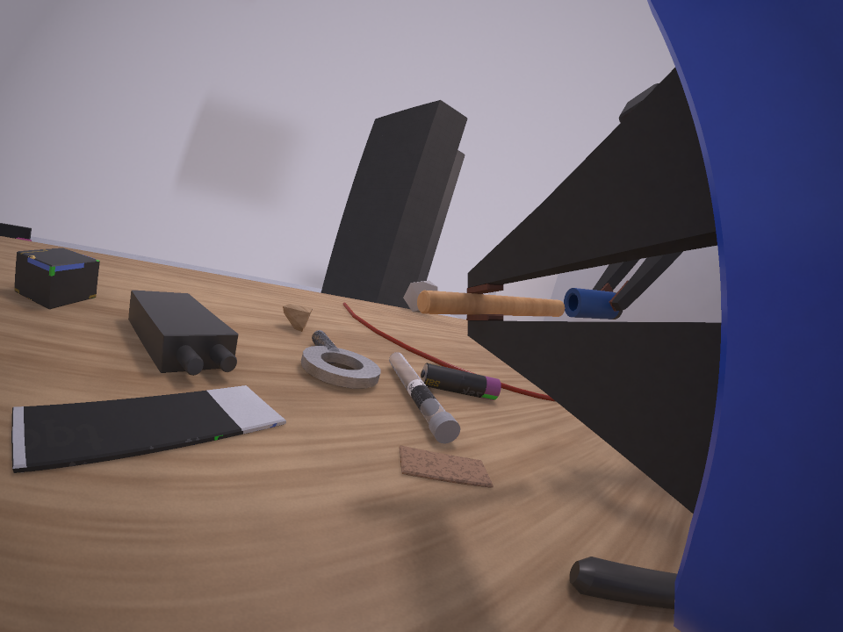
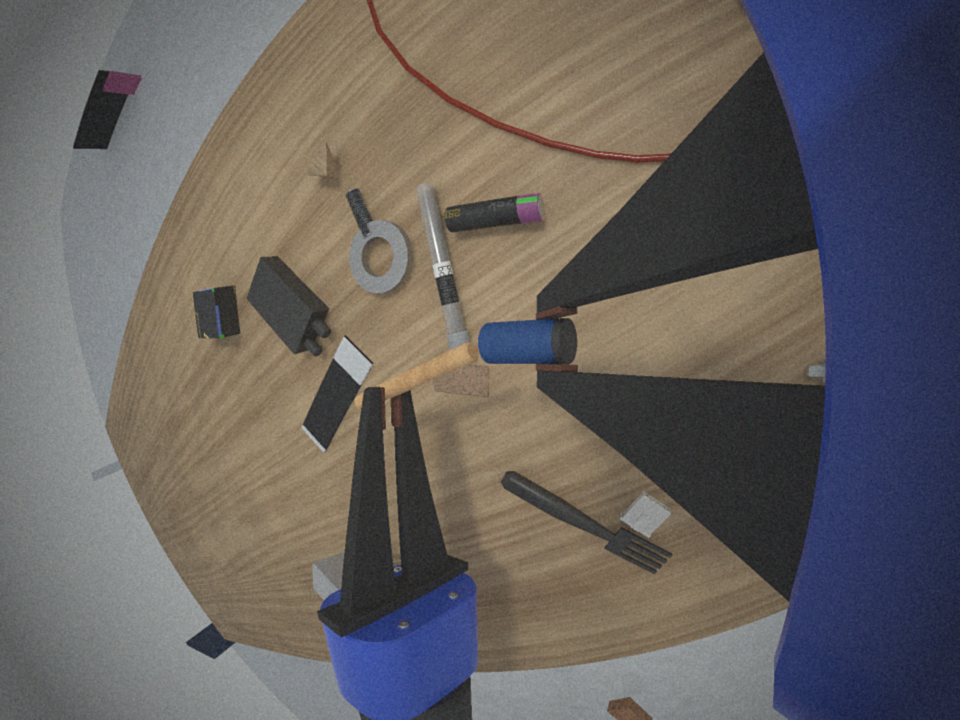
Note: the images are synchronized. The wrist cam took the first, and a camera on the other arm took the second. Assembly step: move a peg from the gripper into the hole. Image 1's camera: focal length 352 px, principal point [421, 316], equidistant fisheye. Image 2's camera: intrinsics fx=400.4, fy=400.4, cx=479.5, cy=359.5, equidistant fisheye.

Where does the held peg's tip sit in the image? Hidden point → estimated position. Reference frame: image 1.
[559, 308]
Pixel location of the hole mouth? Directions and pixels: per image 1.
[572, 302]
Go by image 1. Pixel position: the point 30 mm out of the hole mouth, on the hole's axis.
[518, 298]
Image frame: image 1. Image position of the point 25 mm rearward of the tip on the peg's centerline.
[523, 306]
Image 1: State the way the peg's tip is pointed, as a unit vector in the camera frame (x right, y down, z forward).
[0.85, 0.01, 0.53]
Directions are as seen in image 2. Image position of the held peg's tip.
[473, 351]
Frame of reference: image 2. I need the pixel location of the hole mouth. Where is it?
[489, 343]
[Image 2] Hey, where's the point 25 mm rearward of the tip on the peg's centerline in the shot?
[427, 372]
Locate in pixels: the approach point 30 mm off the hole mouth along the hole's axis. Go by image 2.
[426, 345]
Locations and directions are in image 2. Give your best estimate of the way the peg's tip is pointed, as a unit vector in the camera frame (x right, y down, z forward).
[0.75, -0.32, -0.58]
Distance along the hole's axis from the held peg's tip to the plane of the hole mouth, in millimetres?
10 mm
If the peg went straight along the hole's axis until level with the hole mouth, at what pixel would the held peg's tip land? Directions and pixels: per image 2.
[495, 350]
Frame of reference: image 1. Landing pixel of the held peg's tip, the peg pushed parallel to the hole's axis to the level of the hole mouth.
[575, 309]
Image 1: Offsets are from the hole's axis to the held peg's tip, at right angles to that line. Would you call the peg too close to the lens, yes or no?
Yes
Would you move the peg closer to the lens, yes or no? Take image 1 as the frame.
No
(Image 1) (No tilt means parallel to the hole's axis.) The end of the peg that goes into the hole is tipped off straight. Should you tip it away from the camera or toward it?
toward
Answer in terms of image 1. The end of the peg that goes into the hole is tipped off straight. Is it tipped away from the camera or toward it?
away
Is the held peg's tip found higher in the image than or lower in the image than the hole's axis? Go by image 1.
Lower
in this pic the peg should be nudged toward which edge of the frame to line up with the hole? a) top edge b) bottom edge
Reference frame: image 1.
a
